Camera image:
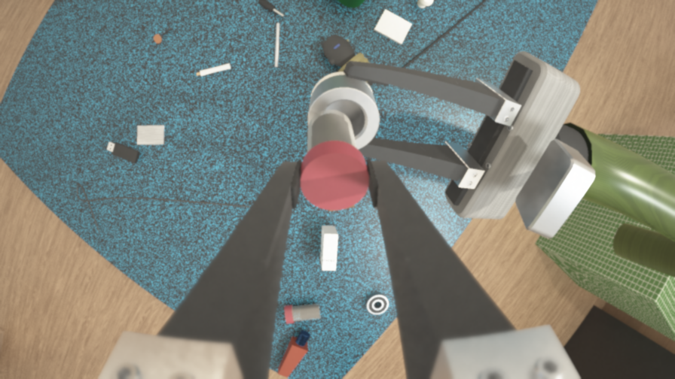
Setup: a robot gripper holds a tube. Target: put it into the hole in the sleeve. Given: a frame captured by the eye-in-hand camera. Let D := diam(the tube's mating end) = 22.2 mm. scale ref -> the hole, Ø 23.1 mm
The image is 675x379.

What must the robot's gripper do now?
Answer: Swing the tube's rear end 2 degrees left, pivoting on its tip. Move the tube 7.2 mm right. Then guide it straight in.

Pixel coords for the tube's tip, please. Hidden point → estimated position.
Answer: [329, 129]

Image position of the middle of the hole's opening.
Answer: [343, 121]

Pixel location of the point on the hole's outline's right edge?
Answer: [365, 121]

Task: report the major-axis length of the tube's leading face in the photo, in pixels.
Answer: 39 px

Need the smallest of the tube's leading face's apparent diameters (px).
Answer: 35 px

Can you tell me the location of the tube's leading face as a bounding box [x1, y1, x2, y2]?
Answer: [310, 111, 349, 146]

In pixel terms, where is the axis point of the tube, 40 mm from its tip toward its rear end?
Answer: [333, 171]

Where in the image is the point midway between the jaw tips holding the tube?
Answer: [334, 168]

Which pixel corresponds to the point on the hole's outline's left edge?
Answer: [321, 122]

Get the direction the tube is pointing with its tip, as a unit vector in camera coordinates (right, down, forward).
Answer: [-0.06, -0.58, 0.82]

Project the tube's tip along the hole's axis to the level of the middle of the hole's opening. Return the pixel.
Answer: [330, 121]

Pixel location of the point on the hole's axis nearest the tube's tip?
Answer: [344, 129]
